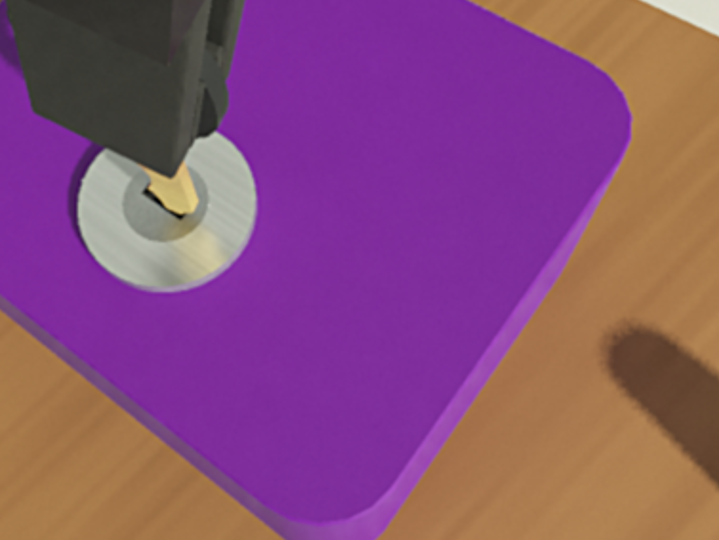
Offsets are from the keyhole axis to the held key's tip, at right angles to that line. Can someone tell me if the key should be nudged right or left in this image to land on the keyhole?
It should be nudged left.

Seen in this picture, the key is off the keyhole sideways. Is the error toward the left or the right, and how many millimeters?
Toward the right, 1.3 mm

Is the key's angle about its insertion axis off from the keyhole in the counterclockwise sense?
Yes.

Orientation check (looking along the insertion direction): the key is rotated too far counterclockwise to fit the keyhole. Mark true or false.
True

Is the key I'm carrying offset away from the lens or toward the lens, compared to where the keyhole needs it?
It's offset toward the lens.
